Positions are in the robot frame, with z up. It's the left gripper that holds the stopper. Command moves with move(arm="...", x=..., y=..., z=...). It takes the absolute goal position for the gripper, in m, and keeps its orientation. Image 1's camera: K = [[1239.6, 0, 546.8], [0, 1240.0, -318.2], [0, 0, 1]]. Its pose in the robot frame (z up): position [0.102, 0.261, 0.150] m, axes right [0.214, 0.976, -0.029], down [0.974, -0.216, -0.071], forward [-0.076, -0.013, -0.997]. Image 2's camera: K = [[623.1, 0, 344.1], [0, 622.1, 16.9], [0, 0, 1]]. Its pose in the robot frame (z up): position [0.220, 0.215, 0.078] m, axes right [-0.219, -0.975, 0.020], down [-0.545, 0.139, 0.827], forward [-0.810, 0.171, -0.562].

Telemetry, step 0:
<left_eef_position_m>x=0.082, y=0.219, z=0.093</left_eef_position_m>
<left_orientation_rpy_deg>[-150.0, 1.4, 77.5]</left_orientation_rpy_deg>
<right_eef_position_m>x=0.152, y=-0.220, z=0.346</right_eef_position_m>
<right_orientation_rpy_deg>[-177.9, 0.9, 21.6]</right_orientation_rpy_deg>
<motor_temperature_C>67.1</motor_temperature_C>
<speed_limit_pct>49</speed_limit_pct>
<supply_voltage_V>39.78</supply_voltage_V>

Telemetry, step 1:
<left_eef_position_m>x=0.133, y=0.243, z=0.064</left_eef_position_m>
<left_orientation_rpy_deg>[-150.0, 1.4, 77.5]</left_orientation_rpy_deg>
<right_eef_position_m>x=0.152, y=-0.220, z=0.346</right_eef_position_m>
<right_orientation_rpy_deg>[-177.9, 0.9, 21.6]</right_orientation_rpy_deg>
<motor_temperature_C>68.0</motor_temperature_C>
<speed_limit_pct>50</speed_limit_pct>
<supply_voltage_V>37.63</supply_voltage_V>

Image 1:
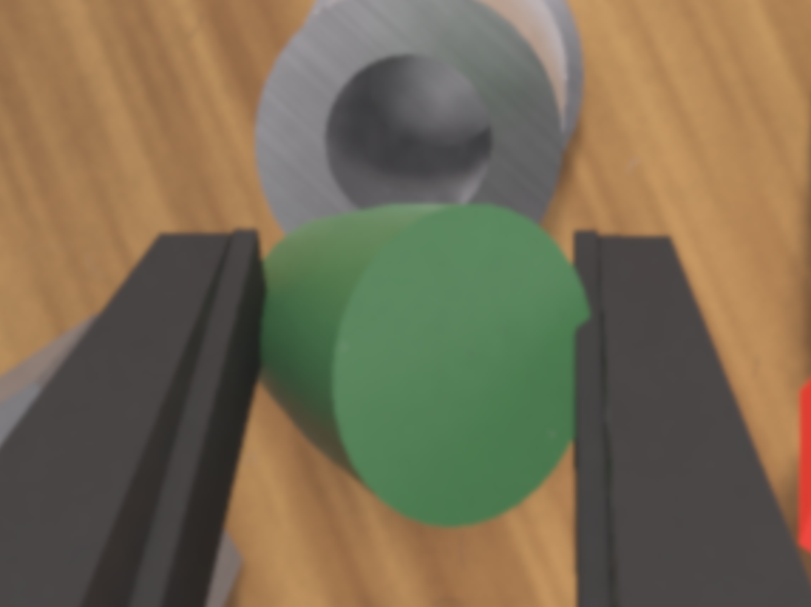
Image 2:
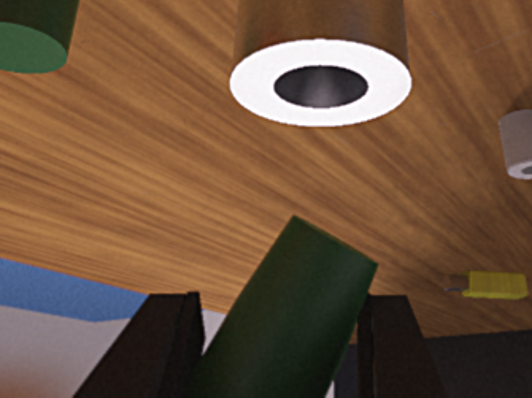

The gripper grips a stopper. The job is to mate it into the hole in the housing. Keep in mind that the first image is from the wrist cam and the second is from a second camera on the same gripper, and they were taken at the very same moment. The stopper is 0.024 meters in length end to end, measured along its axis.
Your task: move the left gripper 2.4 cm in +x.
move(arm="left", x=0.157, y=0.243, z=0.064)

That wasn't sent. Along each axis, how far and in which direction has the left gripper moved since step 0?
x=0.051, y=0.024, z=-0.029

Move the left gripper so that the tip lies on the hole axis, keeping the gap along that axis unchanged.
move(arm="left", x=0.128, y=0.246, z=0.064)

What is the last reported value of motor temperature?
68.0 C
